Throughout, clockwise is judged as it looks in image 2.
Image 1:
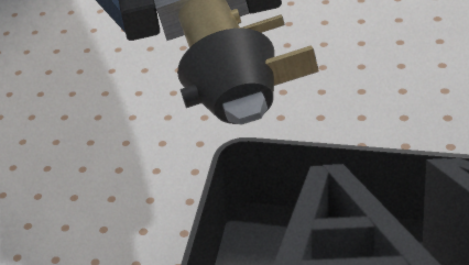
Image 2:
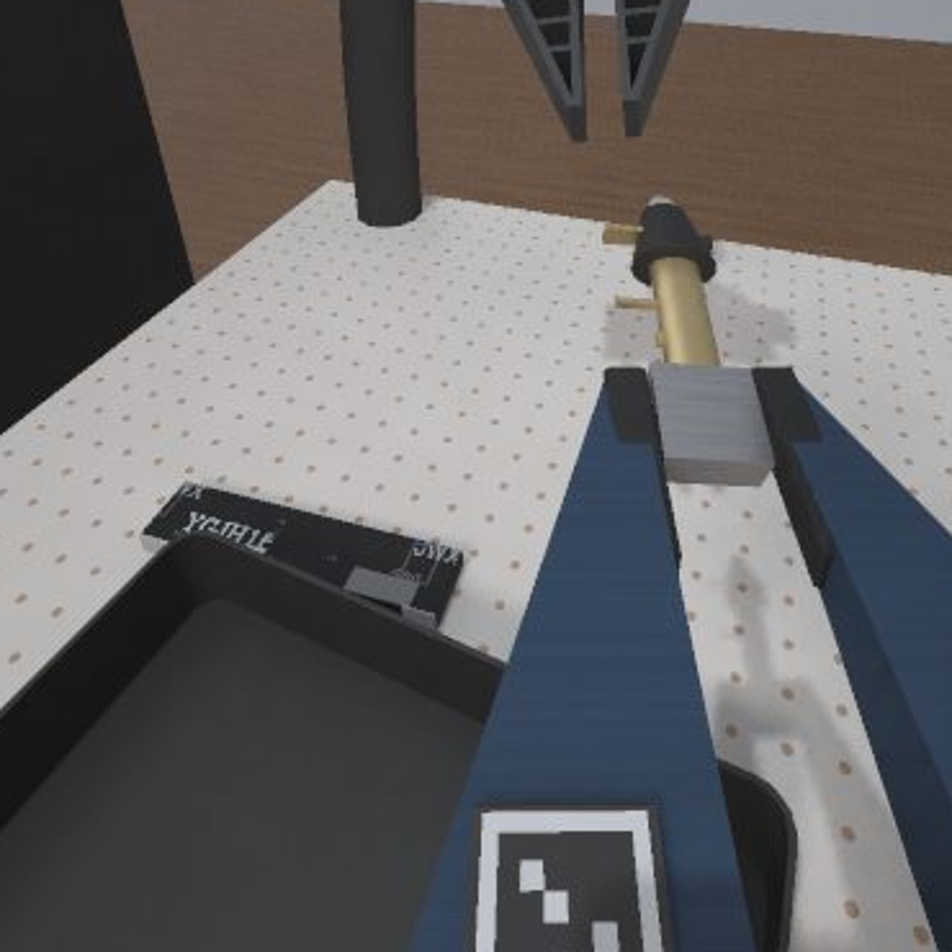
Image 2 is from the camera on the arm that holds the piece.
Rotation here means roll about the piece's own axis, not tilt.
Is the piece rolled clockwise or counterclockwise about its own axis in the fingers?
clockwise
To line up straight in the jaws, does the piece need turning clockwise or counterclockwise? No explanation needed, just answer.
counterclockwise
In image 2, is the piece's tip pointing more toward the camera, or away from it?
away
